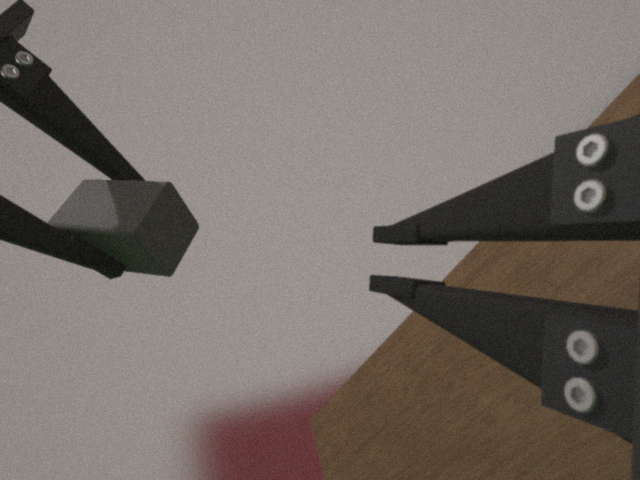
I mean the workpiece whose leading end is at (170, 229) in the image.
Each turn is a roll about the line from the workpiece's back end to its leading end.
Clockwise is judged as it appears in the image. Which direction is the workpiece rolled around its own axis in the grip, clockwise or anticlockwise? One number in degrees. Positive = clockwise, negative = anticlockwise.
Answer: 5
